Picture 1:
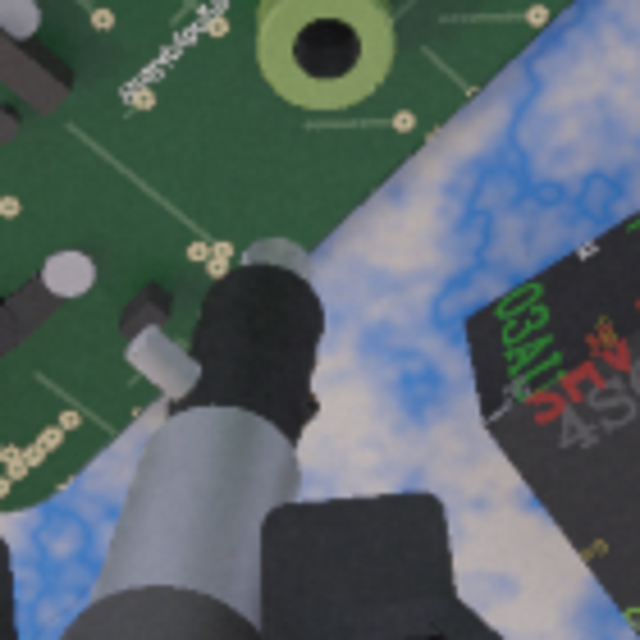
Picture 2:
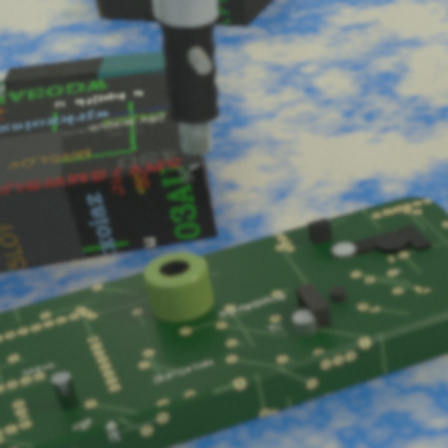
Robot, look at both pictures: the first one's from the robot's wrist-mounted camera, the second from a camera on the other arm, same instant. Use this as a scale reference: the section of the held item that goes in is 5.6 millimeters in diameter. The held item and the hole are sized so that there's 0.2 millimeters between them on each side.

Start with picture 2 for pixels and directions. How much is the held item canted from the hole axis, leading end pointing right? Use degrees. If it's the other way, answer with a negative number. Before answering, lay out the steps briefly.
Leading end at [196, 147]
20 mm back along its center line: [188, 43]
If it were straight, that would be at [173, 40]
The difference has a component of 13.9 px right
At about 5.91 px/mm, that's 13.9 / 5.91 = 2.4 mm
Its back end leans asin(2.4 / 20) = 7° that way, so its leading end points left
Answer: -7
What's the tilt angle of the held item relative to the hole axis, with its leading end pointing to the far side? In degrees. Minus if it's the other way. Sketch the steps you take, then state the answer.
If it were straight, the held item would be seen about 65° from end-on
It's seen about 61° from end-on
Its back end leans 65 - 61 = 4° to the near side, so its leading end points to the far side
Answer: 4
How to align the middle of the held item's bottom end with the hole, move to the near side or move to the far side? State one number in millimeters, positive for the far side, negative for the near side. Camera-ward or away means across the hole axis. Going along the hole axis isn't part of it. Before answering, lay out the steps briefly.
Picture 2: leading end at [196, 147], hole at [174, 268]
Picture 1: leading end at [276, 268], hole at [327, 48]
Let g be the gap along the axis, d the offset away from picture 2's camera, and s the offset to the right in picture 2
s ≈ 9.0 mm
In picture 2 it looks 20.4 mm out along the axis: 0.86 g + 0.51 d - 0.01 s = 20.4
In picture 1 it looks 16.4 mm out along the axis: 0.4 g + 0.78 d + 0.48 s = 16.4
Solving: g = 21.0 mm, d = 4.7 mm
Answer: -4.7
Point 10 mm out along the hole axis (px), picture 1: [330, 97]
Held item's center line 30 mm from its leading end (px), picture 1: [205, 527]
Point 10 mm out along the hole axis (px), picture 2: [162, 222]
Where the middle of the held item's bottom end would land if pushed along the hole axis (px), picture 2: [217, 246]
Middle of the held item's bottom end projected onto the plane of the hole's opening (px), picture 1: [276, 145]
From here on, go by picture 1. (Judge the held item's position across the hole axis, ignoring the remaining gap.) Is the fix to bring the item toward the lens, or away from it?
Toward the lens, 9.0 mm.
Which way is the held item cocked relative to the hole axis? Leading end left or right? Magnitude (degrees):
Right, 8 degrees
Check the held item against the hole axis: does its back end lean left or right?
Left
